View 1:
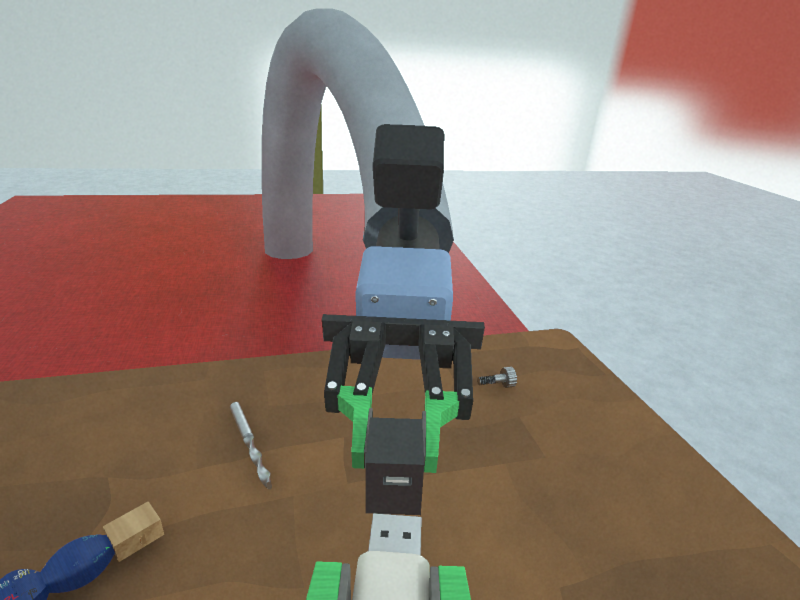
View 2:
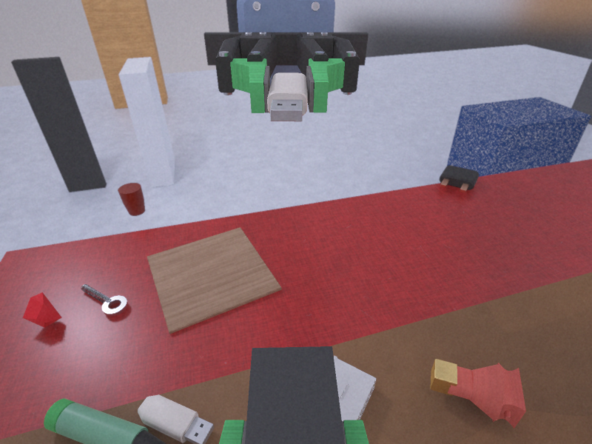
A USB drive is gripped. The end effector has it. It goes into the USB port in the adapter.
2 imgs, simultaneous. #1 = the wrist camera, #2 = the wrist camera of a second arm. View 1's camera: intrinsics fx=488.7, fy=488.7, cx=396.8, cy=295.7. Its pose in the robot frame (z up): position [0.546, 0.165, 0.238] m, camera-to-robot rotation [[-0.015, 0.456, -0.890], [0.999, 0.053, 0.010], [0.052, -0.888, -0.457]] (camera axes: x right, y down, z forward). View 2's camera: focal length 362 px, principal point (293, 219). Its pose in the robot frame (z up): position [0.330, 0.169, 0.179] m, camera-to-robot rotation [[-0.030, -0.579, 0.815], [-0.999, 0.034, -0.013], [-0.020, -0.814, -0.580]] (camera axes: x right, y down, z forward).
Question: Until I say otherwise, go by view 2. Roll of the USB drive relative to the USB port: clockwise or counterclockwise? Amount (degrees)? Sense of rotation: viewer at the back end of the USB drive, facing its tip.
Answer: 0°

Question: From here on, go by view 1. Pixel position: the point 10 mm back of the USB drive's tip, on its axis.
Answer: (394, 557)

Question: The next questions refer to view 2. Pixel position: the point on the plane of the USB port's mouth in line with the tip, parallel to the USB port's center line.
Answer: (289, 223)

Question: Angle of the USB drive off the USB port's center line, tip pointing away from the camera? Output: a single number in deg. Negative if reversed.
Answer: 0

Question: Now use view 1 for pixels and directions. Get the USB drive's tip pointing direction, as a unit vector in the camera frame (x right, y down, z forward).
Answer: [0.06, -0.44, 0.90]

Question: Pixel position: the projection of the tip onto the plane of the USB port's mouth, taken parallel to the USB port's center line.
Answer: (400, 368)

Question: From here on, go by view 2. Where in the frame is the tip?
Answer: (286, 115)

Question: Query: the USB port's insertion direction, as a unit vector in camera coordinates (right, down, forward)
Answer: [0.03, 0.60, -0.80]

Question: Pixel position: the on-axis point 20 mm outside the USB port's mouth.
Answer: (287, 314)

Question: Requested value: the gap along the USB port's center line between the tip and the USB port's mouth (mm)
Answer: 66.3

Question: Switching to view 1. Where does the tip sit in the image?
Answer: (397, 520)

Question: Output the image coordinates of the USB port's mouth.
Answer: (397, 481)

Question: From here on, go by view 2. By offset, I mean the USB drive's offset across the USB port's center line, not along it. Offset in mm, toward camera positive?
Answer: 56.9 mm

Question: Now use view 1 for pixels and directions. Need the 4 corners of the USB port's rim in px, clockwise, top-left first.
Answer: (383, 476), (412, 477), (411, 485), (382, 484)

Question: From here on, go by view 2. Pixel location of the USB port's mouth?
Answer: (287, 365)

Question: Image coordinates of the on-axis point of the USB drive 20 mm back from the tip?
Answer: (288, 98)

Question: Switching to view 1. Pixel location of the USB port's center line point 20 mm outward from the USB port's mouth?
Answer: (396, 521)
